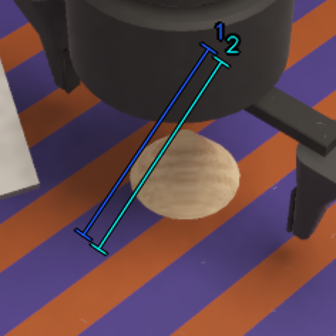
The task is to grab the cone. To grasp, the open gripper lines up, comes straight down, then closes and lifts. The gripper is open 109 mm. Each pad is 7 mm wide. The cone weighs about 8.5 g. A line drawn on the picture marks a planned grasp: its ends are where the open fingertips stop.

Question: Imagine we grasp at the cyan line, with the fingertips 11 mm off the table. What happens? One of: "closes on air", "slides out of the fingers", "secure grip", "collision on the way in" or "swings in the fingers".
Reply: slides out of the fingers
